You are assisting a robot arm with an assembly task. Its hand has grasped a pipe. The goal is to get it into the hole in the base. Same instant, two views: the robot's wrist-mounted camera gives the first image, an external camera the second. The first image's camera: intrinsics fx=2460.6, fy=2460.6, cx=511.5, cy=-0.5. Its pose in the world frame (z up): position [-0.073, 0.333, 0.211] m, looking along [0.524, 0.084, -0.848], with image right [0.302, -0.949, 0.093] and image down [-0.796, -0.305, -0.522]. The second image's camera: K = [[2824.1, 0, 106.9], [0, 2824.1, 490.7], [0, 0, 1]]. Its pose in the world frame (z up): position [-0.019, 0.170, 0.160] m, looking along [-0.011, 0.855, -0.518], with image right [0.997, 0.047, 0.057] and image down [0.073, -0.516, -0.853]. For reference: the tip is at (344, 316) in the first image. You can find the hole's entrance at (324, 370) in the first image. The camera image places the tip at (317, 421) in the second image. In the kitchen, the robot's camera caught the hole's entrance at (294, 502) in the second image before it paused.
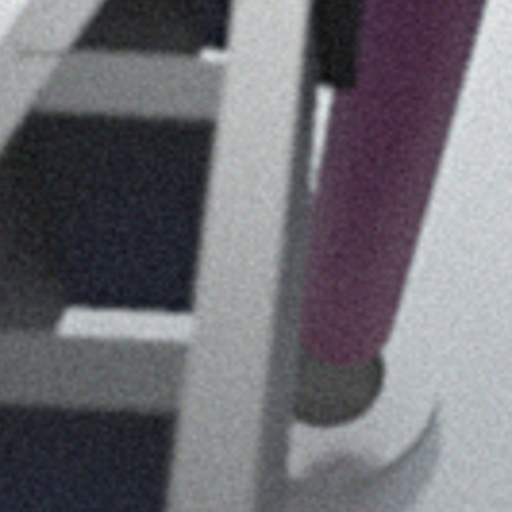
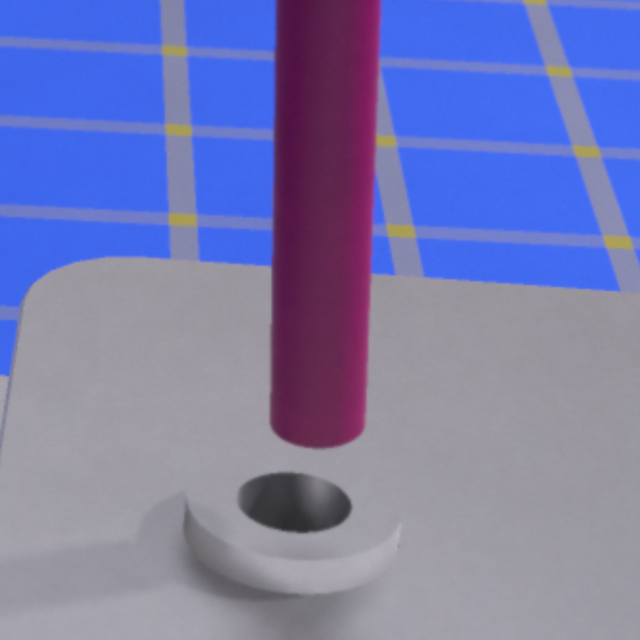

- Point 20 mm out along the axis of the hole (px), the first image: (333, 245)
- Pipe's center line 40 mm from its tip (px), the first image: (400, 73)
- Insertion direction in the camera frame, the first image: [-0.09, 0.52, 0.85]
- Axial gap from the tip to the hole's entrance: 8 mm
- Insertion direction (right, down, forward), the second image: [-0.06, 0.85, 0.52]
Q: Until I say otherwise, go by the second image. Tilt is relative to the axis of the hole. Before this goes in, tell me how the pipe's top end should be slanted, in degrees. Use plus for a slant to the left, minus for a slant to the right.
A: -4°
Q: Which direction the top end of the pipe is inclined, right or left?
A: It is inclined to the left.
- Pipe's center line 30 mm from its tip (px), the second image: (327, 51)
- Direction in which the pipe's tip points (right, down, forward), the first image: [-0.14, 0.44, 0.89]
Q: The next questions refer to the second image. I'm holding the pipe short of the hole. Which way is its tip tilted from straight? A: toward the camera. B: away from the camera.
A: B
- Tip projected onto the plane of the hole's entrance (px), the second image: (308, 508)
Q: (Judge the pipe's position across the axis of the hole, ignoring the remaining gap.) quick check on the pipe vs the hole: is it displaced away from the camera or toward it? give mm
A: toward the camera, 1 mm
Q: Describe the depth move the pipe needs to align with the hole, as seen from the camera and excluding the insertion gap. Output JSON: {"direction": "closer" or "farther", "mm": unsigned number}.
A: {"direction": "farther", "mm": 1}
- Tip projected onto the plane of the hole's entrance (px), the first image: (340, 360)
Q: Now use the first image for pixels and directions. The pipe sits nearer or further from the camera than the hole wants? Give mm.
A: Further, 1 mm.
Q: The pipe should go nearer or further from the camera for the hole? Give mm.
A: Nearer, 1 mm.
